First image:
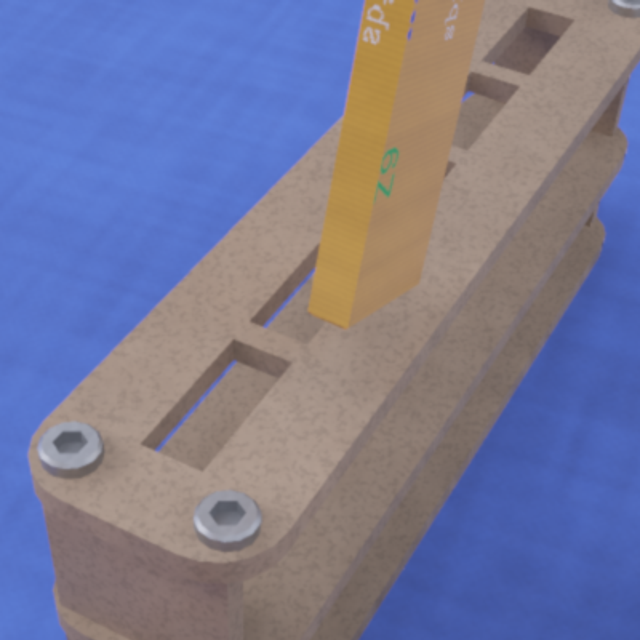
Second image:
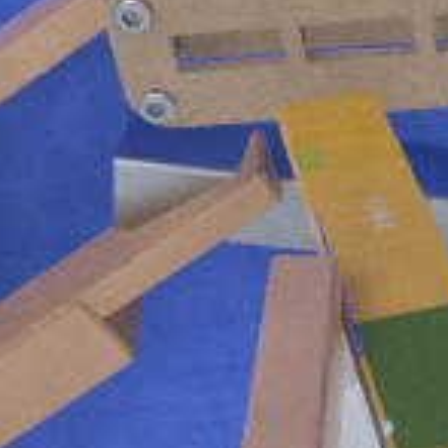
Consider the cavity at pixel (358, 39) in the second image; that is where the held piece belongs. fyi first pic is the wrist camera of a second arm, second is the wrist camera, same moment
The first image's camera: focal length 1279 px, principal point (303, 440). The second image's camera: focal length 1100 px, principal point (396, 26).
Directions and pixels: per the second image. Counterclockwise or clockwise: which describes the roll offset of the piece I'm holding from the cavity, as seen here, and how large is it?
Clockwise, 5°.
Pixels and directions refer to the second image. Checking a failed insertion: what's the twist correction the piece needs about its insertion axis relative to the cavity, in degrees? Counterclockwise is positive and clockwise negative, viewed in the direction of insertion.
5°
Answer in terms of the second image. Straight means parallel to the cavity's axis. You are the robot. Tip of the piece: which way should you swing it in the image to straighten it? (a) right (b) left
a
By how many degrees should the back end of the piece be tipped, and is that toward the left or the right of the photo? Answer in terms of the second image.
16°, toward the left.
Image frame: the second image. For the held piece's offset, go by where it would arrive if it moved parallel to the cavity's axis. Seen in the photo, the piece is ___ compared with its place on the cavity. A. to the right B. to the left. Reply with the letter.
B
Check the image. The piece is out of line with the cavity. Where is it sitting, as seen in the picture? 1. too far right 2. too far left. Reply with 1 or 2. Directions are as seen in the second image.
2
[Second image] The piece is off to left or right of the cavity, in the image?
Left
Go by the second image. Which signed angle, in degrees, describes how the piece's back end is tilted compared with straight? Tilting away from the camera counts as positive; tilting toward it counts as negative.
-4°
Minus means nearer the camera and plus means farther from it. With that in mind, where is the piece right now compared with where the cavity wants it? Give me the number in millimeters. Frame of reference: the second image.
+10.2 mm
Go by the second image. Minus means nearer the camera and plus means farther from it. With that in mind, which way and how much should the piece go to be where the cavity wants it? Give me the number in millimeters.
-10.2 mm
